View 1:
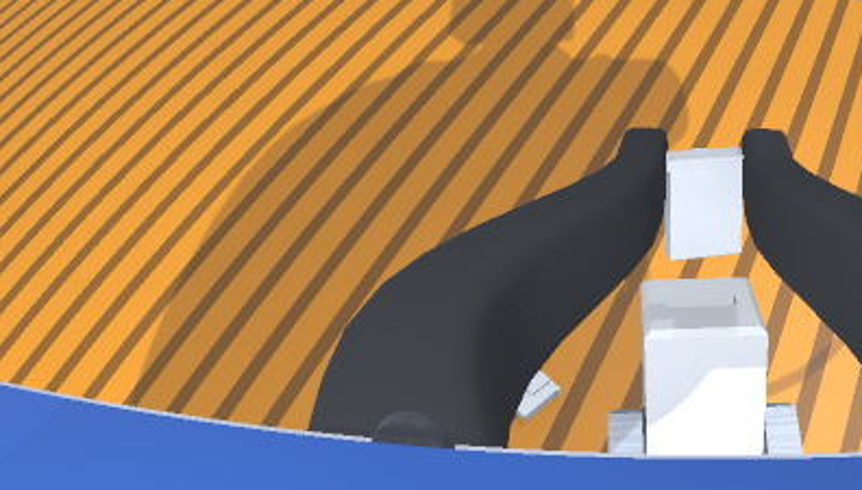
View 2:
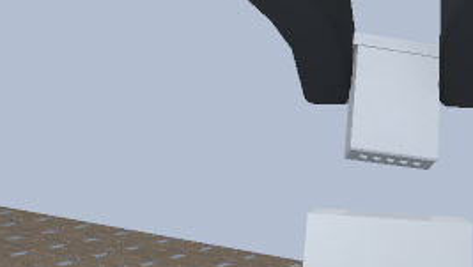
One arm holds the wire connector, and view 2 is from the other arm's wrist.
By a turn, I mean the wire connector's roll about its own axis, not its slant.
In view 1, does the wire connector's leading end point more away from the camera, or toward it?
Away
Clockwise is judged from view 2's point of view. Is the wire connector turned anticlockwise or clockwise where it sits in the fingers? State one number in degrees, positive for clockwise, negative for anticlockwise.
16
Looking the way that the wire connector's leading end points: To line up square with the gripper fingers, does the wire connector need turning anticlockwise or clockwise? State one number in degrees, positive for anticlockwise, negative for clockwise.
-16
